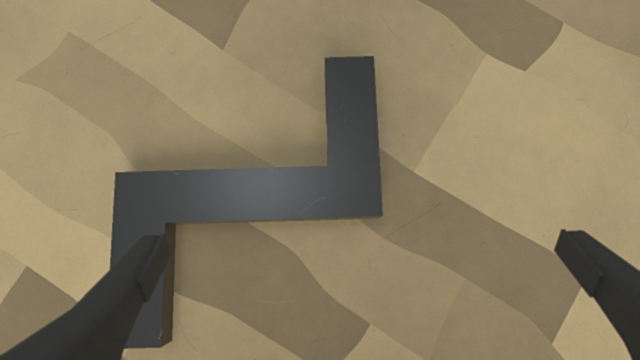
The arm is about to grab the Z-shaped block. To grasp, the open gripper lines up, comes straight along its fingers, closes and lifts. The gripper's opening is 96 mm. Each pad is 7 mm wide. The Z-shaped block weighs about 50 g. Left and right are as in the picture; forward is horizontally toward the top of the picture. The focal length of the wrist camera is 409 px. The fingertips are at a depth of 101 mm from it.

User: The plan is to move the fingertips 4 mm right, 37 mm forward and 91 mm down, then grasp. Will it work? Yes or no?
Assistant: No
